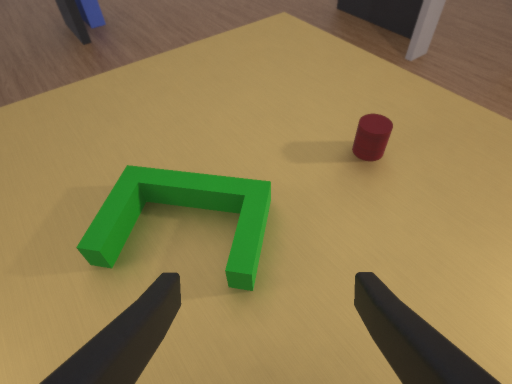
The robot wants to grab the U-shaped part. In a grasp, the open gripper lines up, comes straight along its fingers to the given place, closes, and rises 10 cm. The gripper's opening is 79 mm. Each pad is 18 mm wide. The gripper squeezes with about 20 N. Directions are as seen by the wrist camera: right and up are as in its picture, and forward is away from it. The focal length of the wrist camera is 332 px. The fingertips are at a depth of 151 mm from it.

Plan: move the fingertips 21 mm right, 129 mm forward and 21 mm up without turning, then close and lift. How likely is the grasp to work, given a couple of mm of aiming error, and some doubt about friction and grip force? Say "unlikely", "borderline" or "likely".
borderline
